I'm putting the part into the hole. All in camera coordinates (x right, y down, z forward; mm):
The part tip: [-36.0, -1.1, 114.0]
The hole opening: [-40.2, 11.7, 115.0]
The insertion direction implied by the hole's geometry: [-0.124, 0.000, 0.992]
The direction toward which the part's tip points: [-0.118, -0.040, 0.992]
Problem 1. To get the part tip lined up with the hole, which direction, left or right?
Left

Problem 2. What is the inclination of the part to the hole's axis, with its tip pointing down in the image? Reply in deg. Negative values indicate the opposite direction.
-2

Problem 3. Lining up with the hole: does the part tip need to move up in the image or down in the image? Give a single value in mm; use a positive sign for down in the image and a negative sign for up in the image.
+12.8

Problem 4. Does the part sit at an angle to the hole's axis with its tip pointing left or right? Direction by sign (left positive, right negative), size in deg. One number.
0
